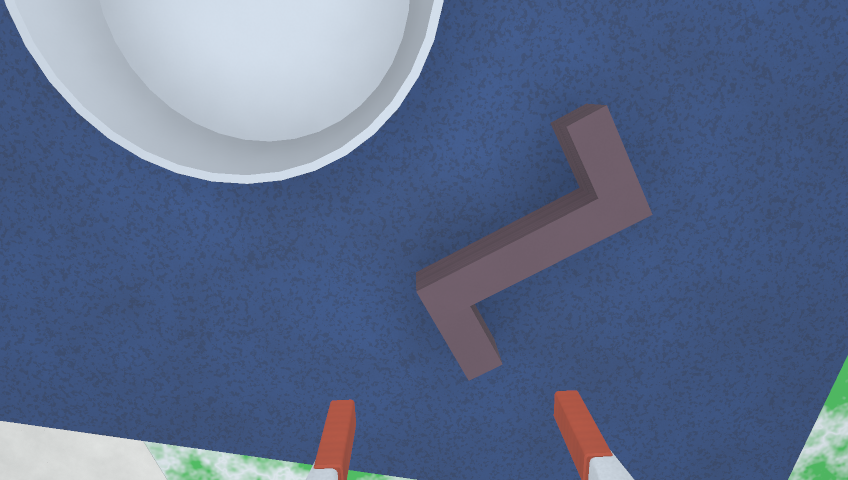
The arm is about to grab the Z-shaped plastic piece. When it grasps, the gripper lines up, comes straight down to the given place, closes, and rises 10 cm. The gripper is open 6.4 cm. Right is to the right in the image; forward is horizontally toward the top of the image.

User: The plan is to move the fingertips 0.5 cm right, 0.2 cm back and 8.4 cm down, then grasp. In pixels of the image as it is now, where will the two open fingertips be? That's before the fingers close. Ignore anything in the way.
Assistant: (384, 308) and (516, 303)

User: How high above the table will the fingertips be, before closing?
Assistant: 2.0 cm

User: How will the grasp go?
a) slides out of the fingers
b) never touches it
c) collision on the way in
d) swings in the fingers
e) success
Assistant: e

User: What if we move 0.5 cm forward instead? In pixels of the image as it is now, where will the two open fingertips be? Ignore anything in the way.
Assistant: (354, 397) and (555, 389)

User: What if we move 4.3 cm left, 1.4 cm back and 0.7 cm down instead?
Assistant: (231, 436) and (419, 428)

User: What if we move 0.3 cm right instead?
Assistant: (365, 412) and (563, 403)

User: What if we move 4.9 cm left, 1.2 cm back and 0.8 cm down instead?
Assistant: (215, 428) and (402, 420)
